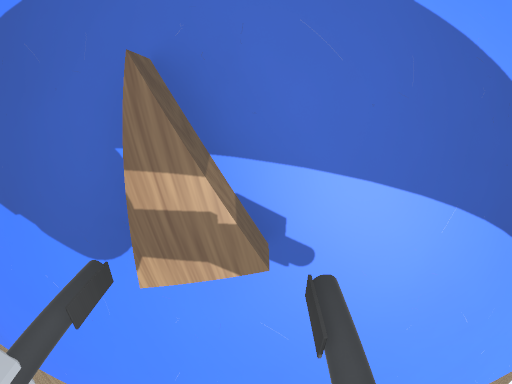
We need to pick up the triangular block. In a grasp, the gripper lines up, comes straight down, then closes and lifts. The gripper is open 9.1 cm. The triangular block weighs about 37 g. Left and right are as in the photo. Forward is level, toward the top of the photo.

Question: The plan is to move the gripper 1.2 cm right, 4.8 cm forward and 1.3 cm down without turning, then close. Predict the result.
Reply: It's held firmly, and lifts cleanly.

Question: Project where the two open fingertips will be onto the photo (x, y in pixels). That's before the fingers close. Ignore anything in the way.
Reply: (126, 166) and (339, 168)

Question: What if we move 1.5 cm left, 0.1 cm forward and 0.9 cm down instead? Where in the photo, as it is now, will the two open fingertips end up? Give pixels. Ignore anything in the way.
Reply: (95, 256) and (270, 271)
